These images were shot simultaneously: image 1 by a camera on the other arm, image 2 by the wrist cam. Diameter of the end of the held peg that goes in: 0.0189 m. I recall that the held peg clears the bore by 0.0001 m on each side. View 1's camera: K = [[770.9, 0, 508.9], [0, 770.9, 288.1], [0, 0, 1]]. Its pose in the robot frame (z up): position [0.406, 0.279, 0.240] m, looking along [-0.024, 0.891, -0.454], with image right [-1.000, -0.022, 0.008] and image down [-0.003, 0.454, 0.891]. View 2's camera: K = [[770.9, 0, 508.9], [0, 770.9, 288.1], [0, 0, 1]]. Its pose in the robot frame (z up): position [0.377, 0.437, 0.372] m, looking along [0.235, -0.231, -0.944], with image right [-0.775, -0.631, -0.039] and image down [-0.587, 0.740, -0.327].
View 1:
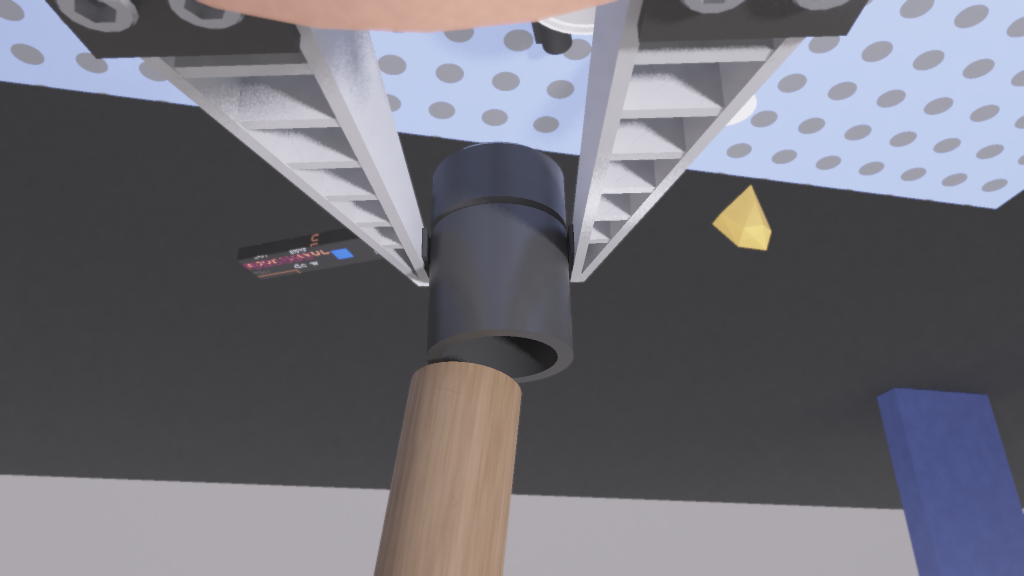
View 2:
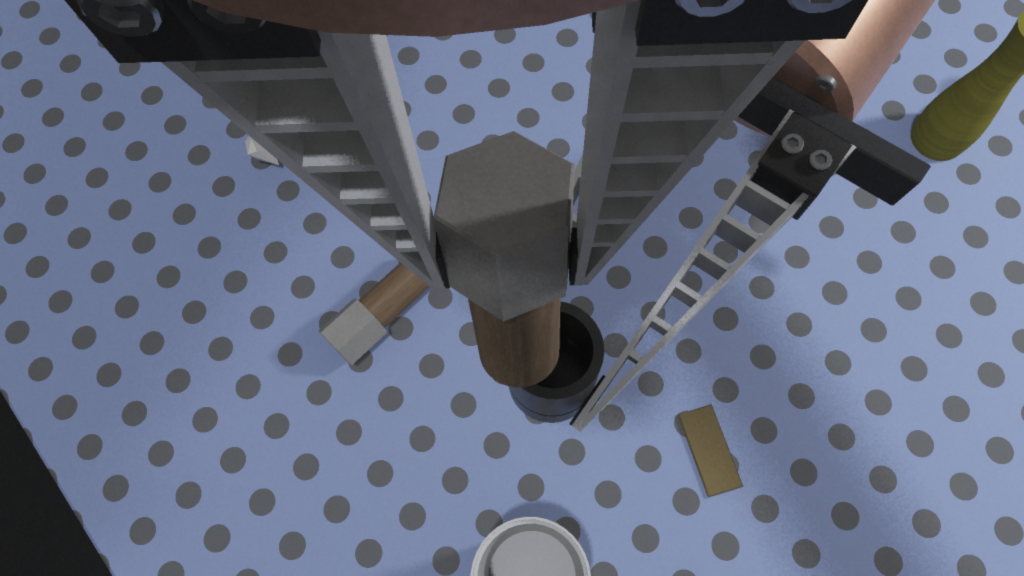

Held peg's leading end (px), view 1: (466, 388)
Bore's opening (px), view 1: (500, 358)
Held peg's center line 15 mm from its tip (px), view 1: (453, 473)
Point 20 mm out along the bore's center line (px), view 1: (501, 480)
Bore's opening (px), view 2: (553, 349)
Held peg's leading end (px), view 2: (519, 349)
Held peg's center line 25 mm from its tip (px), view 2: (514, 300)
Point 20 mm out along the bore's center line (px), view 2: (555, 325)
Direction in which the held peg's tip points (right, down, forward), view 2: [0.05, 0.48, 0.88]
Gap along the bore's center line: 3.1 mm
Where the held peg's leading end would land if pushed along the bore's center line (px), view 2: (519, 353)
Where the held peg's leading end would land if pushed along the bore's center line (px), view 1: (466, 371)
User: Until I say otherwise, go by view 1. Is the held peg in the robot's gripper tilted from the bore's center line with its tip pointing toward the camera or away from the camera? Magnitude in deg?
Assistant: 7° away
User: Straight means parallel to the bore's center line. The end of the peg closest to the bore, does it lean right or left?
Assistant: It leans right.
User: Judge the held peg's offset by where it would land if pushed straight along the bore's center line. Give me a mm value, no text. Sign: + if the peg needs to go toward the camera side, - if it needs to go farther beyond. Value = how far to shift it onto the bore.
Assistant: 5.9
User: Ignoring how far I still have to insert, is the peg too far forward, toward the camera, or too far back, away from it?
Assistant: It's too far back.
